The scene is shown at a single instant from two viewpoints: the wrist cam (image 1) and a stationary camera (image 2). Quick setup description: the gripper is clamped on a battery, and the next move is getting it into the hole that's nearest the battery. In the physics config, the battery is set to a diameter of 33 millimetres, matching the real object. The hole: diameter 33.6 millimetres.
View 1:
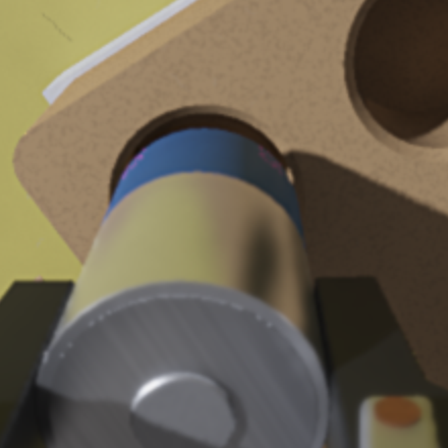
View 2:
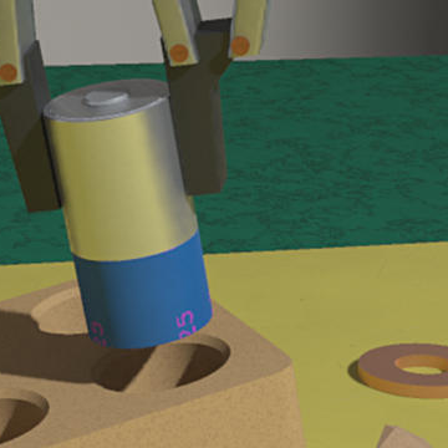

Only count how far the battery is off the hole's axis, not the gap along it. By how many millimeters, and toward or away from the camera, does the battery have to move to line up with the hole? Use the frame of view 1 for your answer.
1.0 mm away from the camera.

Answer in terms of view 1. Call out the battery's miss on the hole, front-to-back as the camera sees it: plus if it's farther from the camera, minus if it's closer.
-1.0 mm

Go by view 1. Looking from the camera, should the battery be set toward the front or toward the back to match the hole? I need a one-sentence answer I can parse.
It should be set toward the back.
